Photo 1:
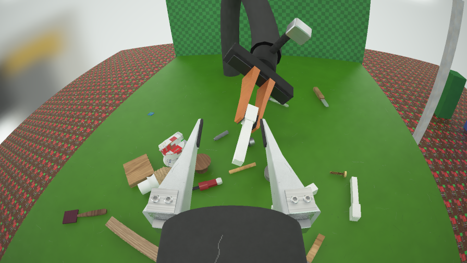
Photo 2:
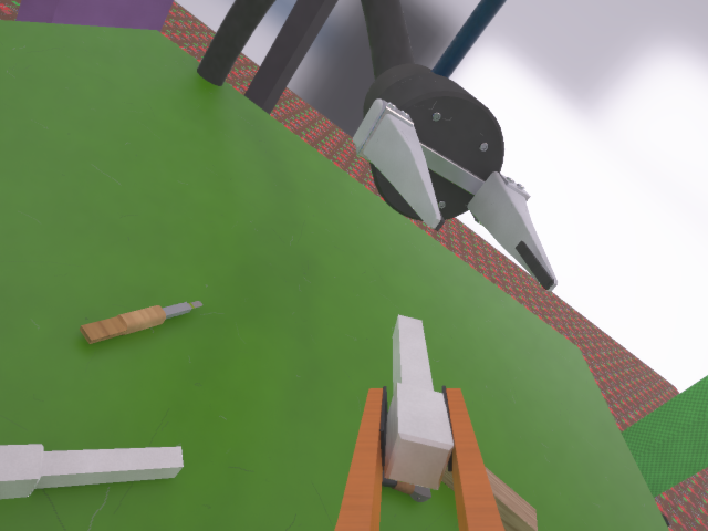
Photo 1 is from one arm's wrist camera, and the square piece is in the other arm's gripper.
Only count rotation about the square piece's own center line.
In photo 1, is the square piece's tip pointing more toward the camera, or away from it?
toward
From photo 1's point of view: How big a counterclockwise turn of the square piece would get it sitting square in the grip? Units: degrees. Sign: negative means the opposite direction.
-17
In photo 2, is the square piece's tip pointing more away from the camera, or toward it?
away
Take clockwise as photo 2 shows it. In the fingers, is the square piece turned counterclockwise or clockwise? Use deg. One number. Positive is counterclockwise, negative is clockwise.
-17
